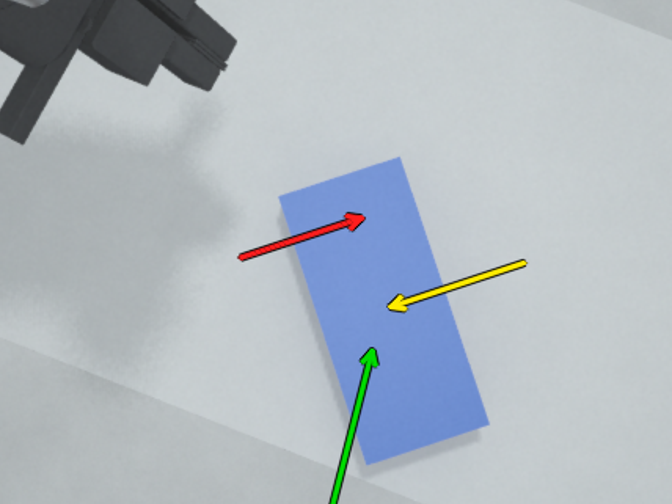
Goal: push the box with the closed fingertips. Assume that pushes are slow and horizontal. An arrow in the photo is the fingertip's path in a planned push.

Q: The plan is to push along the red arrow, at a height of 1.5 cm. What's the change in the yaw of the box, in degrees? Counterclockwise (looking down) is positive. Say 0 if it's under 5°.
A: -28
